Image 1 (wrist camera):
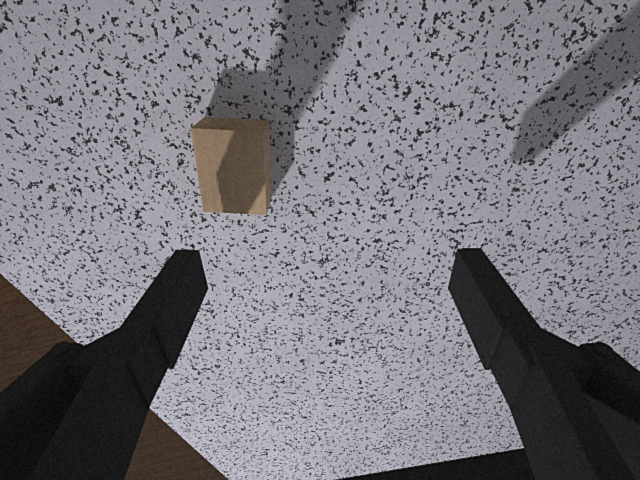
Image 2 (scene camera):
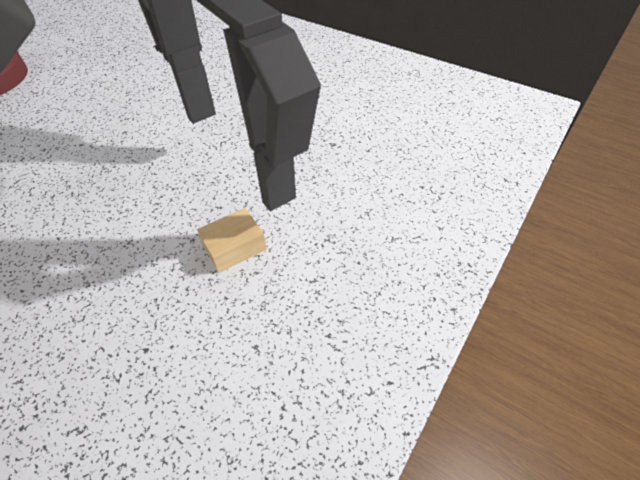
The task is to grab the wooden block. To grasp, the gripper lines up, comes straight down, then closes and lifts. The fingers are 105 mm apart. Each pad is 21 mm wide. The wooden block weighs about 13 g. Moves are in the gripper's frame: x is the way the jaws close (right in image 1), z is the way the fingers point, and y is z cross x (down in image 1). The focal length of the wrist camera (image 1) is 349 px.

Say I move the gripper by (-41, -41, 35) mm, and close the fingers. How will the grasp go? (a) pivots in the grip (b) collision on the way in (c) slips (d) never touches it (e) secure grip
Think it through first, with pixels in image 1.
Open fingertips: (118, 149) and (352, 146)
Their height above the table: 8 mm
Way in: clear.
The fingers overlap it by 11 mm from their tips.
Width at the pads: 29 mm
Once gripped, the pads press on it head-on.
Weight: about 13 g
Center of mass: (235, 166), 9 mm horizontally from the middle of where it's gripped
The pads can hold that.
Answer: e

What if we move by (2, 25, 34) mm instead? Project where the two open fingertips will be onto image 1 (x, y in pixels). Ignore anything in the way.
(235, 267) and (427, 266)
